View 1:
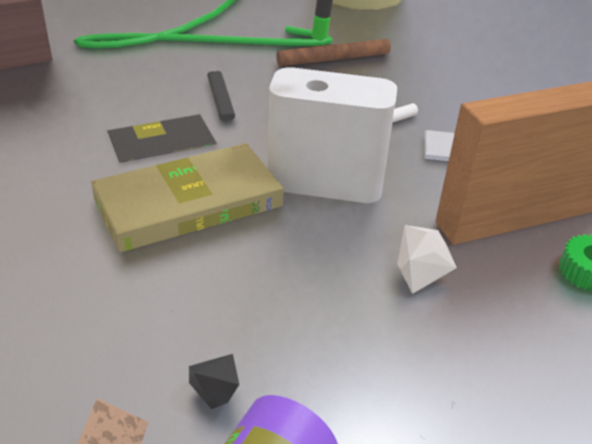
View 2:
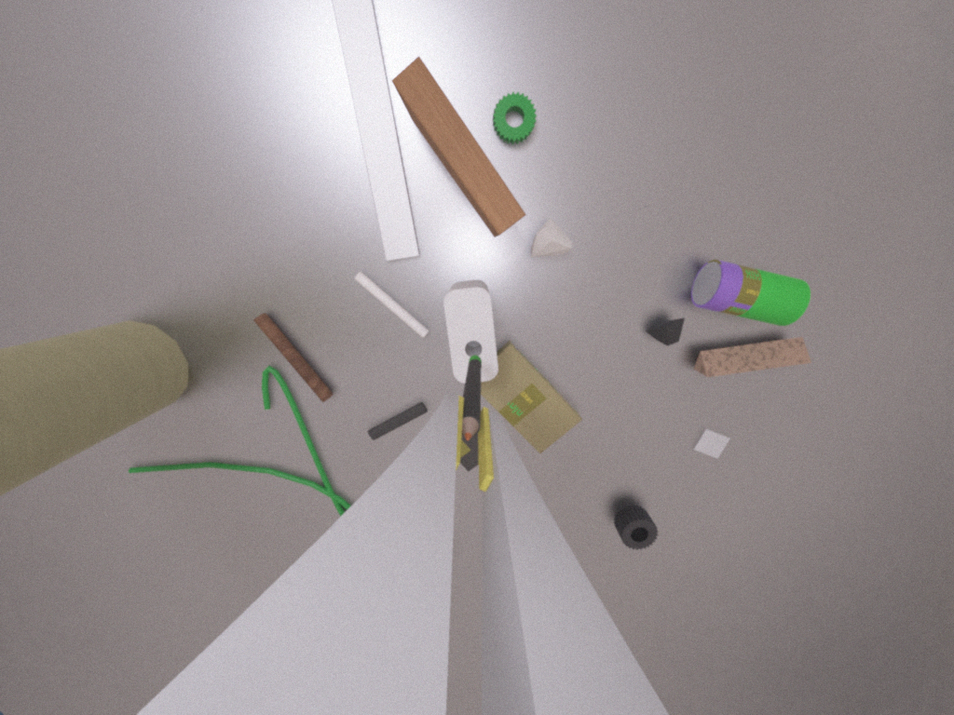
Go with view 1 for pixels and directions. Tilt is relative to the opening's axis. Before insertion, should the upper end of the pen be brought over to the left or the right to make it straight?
left

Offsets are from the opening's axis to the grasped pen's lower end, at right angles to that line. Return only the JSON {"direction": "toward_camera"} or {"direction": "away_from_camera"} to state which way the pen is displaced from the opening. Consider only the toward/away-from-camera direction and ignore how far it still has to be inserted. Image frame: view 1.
{"direction": "toward_camera"}

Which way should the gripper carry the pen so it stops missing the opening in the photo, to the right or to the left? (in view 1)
It should carry it to the right.

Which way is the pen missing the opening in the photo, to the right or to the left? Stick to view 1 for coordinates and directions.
It's missing it to the left.
